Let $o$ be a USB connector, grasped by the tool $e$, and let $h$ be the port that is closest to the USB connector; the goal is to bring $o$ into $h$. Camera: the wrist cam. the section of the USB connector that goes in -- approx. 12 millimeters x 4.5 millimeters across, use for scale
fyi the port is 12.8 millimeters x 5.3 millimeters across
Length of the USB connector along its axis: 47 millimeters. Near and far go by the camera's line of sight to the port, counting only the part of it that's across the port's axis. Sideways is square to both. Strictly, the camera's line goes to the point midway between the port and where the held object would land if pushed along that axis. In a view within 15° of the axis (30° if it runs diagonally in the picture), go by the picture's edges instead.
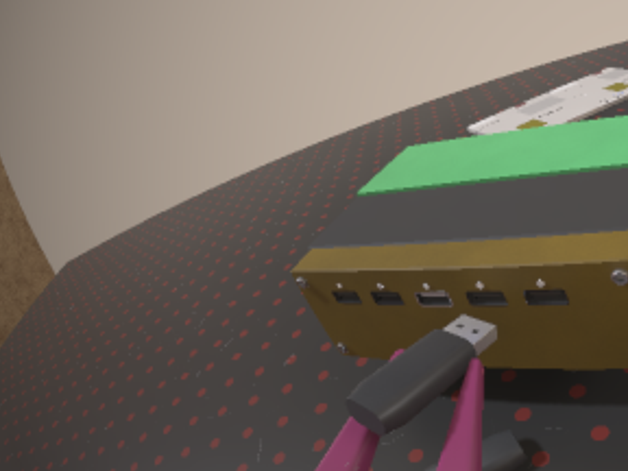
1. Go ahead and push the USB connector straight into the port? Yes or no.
No. Swing the USB connector's tail end 18 degrees to the right and 5 degrees further from the camera, pivoting on its tip. Roll it 10 degrees anticlockwise, as seen from its tail end. Shift the USB connector 2 mm to the left and 2 mm further from the camera. Then guide it straight in.
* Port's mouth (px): (486, 298)
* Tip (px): (480, 326)
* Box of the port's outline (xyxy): [465, 291, 507, 305]
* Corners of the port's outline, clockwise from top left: (465, 292), (501, 291), (507, 305), (471, 305)
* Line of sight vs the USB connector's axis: 48 degrees
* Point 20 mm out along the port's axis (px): (462, 345)
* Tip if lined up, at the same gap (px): (471, 326)
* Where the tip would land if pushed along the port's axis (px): (494, 298)
